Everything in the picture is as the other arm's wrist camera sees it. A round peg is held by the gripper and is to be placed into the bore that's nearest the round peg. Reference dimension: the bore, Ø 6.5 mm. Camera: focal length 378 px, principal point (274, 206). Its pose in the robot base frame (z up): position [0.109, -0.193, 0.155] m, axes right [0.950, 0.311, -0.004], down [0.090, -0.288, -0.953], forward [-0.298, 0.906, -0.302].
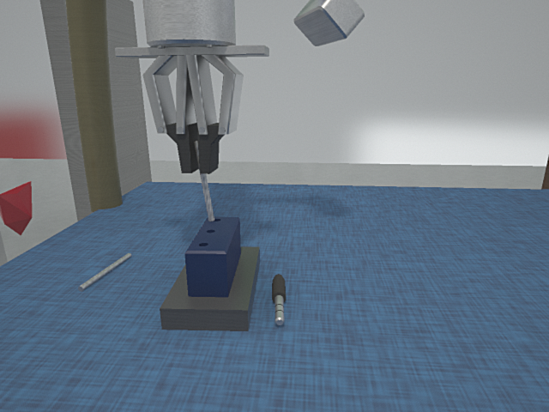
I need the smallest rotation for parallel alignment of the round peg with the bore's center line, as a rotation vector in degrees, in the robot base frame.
[-1, 7, 0]
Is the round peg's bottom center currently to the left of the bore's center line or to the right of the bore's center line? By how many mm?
4.2 mm left
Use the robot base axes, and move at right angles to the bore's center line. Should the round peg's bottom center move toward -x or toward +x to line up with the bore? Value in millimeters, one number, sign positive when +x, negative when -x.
3.2
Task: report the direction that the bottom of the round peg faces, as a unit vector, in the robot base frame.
[0.13, 0.02, -0.99]
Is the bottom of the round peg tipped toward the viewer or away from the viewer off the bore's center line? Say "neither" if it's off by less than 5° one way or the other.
neither
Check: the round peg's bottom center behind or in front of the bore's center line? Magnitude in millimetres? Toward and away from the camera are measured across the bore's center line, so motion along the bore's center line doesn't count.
Hard to tell from this view: somewhere between 10.0 mm in front and 1.0 mm behind. I'd look again from closer, or from another side.
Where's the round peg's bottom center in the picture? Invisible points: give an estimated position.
(211, 220)
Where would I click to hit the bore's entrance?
(216, 220)
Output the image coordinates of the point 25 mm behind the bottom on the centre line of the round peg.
(206, 190)
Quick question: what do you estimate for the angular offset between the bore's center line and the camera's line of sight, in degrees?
71
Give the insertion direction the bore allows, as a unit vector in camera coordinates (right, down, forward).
[0.00, 0.95, 0.30]
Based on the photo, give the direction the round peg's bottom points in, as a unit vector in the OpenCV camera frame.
[0.13, 0.95, 0.28]
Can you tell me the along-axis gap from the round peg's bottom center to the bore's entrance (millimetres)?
0.5
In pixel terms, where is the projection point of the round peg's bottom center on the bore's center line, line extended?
(216, 219)
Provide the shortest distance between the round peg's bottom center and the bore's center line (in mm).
4.4
